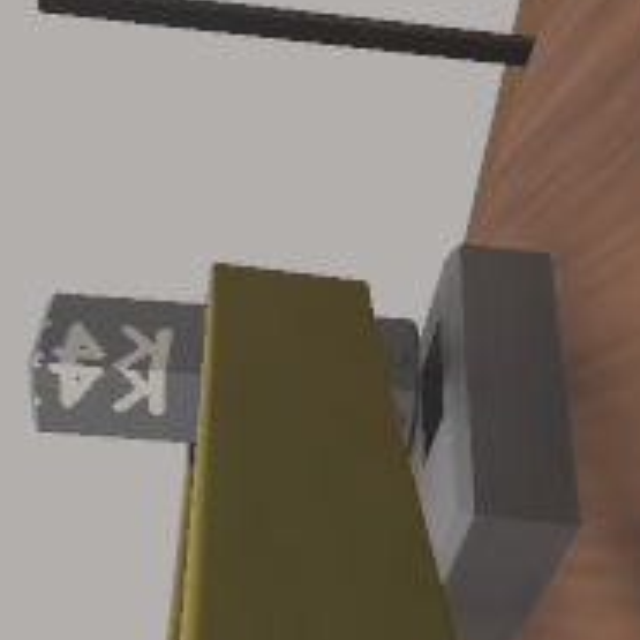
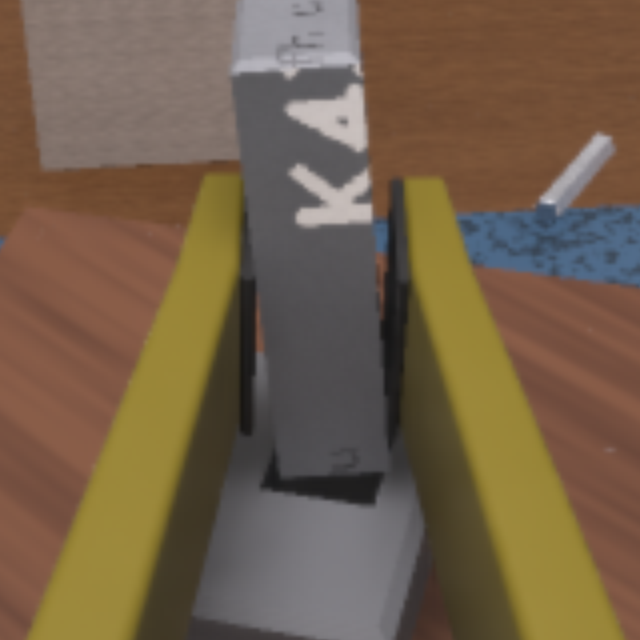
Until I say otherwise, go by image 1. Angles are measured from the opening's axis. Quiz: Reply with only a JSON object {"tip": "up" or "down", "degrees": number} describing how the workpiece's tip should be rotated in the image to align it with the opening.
{"tip": "down", "degrees": 2}
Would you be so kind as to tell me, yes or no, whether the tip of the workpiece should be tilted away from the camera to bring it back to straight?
Yes
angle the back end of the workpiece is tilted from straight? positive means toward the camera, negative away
-4°
